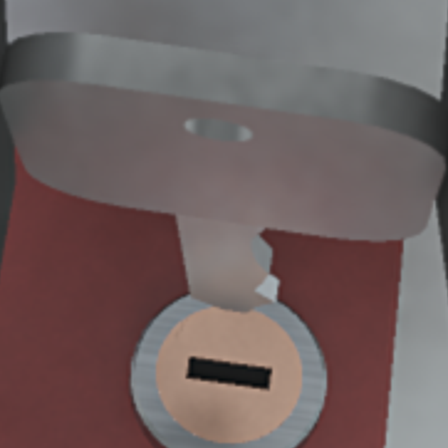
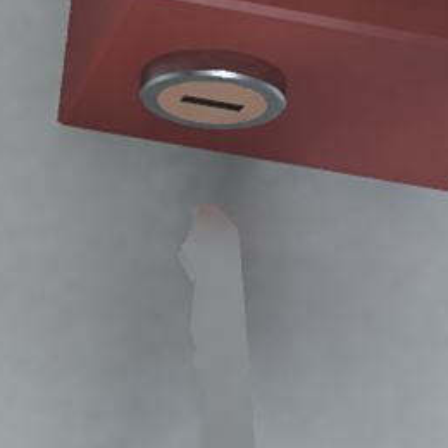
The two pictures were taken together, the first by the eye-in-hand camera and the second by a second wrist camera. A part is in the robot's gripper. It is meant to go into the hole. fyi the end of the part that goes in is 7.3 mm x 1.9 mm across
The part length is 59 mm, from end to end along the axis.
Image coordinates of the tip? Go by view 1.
x=236, y=300
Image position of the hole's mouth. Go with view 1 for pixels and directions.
x=229, y=373
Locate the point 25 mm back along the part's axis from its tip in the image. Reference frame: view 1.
x=231, y=228
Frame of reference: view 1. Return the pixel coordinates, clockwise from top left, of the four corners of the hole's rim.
x=189, y=356, x=272, y=368, x=269, y=390, x=185, y=378
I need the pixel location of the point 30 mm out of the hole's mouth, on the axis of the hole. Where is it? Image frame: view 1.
x=252, y=225
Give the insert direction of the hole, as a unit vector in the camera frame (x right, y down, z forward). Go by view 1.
[-0.06, 0.51, 0.86]
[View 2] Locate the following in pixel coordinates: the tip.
x=204, y=207
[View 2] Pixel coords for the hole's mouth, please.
x=211, y=103
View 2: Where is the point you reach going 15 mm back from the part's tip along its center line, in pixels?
x=211, y=324
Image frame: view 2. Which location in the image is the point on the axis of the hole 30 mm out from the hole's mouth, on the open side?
x=196, y=348
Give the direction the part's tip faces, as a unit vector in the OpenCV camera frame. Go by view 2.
[0.03, -0.80, 0.60]
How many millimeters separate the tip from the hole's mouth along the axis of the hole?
12.9 mm
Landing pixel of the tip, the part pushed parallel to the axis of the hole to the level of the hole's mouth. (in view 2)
x=211, y=107
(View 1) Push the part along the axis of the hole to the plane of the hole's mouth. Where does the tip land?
x=227, y=359
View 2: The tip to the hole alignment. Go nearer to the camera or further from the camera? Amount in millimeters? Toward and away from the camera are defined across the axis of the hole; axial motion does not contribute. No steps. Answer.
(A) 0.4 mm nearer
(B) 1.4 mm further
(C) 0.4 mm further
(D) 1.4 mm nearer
D
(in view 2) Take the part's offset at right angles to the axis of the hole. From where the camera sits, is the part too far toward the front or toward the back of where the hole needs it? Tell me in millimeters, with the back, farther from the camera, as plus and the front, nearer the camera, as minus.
+1.4 mm
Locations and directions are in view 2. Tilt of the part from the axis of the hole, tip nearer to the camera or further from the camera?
further
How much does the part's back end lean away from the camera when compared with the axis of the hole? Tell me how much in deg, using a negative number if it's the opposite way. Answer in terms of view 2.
-12
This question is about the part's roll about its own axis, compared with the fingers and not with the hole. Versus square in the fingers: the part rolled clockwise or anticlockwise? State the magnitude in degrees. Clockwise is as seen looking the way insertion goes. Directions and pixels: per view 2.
8° clockwise
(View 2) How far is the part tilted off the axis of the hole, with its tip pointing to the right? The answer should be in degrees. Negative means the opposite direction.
-6
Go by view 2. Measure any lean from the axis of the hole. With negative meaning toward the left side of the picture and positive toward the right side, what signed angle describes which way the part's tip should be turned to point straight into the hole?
+6°
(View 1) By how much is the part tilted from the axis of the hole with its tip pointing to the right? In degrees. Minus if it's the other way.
3
